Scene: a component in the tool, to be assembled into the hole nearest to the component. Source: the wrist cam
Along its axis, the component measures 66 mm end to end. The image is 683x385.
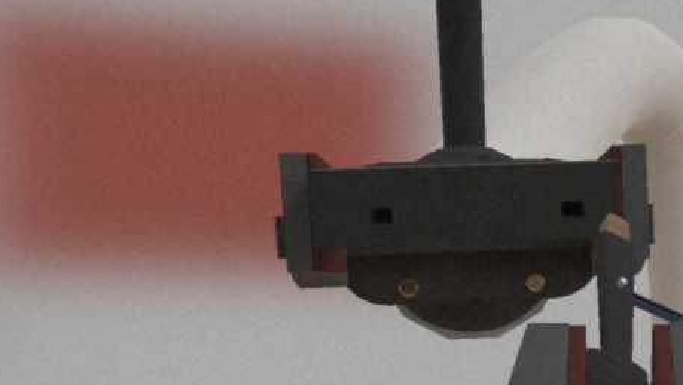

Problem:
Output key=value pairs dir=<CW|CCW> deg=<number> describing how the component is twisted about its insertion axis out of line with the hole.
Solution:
dir=CW deg=29
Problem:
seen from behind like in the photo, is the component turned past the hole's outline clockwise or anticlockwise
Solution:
clockwise
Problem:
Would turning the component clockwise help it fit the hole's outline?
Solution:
No.
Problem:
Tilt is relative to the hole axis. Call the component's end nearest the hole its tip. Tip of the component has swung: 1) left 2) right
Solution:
2
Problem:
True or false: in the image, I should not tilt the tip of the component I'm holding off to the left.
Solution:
False
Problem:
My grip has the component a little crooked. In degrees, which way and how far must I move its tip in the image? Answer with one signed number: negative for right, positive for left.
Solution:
5°
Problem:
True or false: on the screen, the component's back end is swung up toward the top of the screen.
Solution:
False
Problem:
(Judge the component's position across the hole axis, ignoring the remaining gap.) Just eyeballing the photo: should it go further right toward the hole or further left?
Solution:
It should go further left.
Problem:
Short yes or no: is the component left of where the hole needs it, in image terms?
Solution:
No
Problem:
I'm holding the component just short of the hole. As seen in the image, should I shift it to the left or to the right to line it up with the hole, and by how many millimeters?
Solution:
To the left, 4.5 mm
